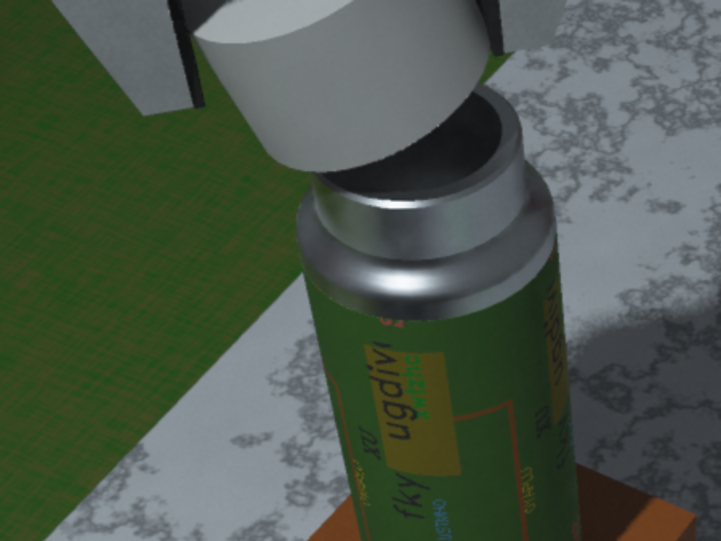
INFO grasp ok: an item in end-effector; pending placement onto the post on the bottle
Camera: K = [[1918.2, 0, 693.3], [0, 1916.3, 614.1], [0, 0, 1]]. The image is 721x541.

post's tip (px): [413, 134]
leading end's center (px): [374, 83]
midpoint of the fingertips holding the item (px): [345, 60]
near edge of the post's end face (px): [423, 200]
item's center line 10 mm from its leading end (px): [342, 27]
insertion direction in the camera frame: [0.01, 0.62, 0.78]
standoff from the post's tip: 8.1 mm
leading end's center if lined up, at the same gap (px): [406, 88]
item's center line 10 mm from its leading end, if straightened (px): [364, 23]
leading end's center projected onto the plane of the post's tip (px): [381, 129]
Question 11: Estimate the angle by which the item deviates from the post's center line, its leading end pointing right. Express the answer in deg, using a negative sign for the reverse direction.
18
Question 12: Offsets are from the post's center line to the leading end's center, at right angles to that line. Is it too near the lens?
No
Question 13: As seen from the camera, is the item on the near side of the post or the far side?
far
